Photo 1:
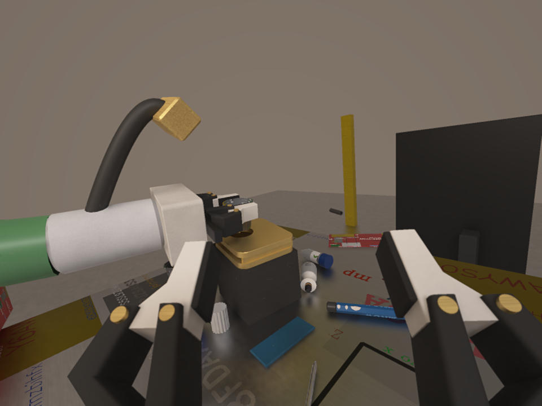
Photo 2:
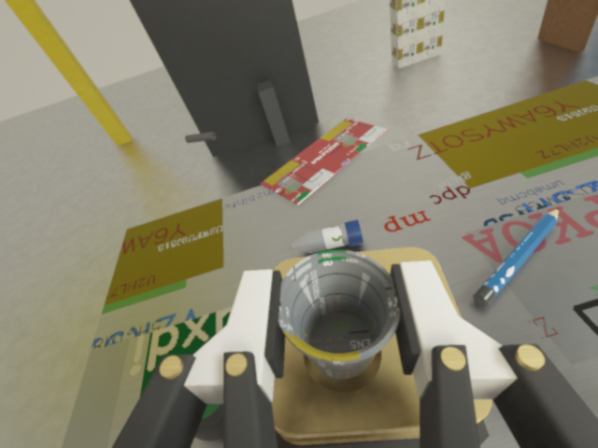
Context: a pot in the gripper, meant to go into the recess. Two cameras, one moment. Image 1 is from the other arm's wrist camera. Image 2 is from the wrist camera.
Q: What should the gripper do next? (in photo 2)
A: It's lined up and straight, so slide it straight in.
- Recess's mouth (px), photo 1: (241, 232)
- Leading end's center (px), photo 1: (240, 227)
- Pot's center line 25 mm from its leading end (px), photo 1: (238, 205)
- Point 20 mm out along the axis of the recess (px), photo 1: (239, 215)
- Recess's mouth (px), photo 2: (341, 349)
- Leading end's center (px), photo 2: (340, 342)
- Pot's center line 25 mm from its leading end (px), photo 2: (337, 305)
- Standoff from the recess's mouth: 6 mm
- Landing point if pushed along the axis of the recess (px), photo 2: (340, 349)
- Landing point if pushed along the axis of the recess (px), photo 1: (240, 232)
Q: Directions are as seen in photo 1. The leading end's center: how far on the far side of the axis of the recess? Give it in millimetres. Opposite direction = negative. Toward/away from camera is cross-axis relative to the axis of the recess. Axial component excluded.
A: 0
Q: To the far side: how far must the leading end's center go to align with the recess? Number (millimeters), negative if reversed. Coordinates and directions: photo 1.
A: 0
